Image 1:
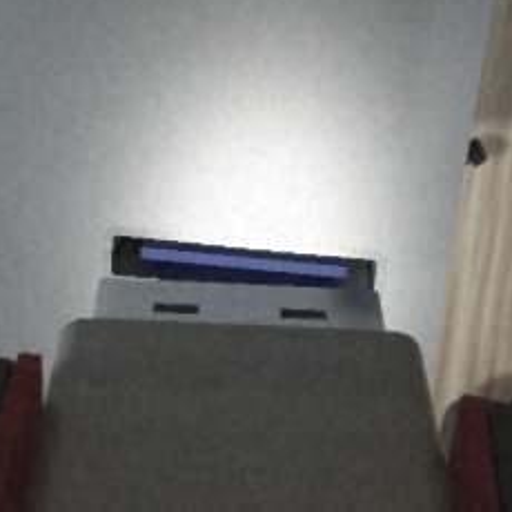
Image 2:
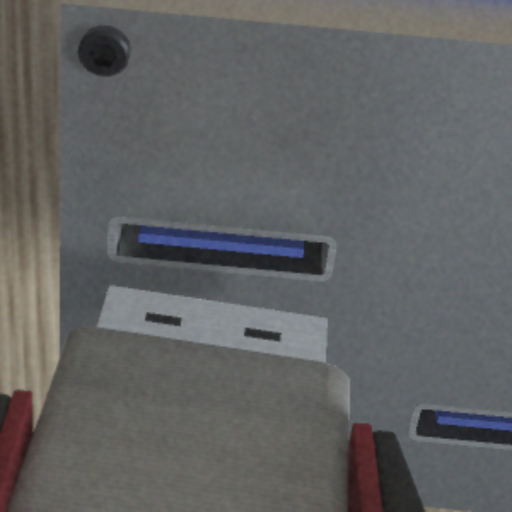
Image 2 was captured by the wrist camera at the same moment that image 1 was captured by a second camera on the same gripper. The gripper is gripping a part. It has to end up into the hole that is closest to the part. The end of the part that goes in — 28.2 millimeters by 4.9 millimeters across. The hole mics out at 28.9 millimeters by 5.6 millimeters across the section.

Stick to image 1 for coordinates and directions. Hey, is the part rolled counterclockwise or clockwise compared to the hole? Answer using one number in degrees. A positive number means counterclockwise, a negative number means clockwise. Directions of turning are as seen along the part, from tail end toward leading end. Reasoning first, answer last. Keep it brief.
Across its leading end, its midline runs from [98, 296] to [376, 309]
Matched to the hole, that would run from [98, 296] to [376, 309]
So it's rolled about 0°
Final answer: 0

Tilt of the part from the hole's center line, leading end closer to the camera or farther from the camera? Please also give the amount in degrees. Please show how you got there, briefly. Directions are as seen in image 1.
Leading end at [238, 302]
20 mm back along its center line: [239, 449]
If it were straight, that would be at [220, 462]
The difference has a component of 13.9 px closer to the camera
At about 8.45 px/mm, that's 13.9 / 8.45 = 1.6 mm
Its tail end leans asin(1.6 / 20) = 5° that way, so its leading end points farther from the camera
Final answer: Farther, 5°

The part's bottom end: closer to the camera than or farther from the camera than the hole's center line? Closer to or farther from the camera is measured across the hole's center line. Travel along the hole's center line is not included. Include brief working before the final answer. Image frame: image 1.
Image 1: leading end at [238, 302], hole at [243, 267]
Image 2: leading end at [216, 313], hole at [220, 249]
Let g be the gap along the axis, d the offset away from image 1's camera, and s the offset to the right in image 1
s ≈ -0.1 mm
In image 1 it looks 3.5 mm out along the axis: 0.65 g + 0.76 d = 3.5
In image 2 it looks 8.2 mm out along the axis: 0.62 g - 0.78 d - 0.04 s = 8.2
Solving: g = 9.2 mm, d = -3.2 mm
Final answer: Closer

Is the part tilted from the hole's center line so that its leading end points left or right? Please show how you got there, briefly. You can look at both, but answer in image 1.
Leading end at [238, 302]
20 mm back along its center line: [239, 449]
If it were straight, that would be at [220, 462]
The difference has a component of 17.4 px right
At about 11.58 px/mm, that's 17.4 / 11.58 = 1.5 mm
Its tail end leans asin(1.5 / 20) = 4° that way, so its leading end points left
Final answer: Left

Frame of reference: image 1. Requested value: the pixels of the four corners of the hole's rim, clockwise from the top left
[112, 234], [378, 259], [372, 300], [111, 275]

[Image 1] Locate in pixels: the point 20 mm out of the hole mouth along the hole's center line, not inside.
[227, 408]

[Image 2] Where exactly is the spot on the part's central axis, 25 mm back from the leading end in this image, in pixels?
[185, 487]

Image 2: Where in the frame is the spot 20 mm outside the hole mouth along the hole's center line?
[213, 356]

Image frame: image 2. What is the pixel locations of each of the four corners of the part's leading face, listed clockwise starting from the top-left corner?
[109, 283], [327, 316], [322, 343], [108, 310]

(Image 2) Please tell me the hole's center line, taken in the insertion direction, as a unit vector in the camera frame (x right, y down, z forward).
[0.05, -0.45, 0.89]

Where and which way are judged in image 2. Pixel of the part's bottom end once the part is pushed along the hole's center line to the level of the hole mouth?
[219, 267]

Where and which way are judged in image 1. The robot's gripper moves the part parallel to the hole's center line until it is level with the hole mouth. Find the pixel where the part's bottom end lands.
[244, 244]

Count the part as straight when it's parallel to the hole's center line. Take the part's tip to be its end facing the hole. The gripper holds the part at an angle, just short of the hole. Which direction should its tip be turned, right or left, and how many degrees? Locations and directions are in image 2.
Left, 5 degrees

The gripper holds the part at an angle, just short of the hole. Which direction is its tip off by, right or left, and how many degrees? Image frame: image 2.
Right, 5 degrees
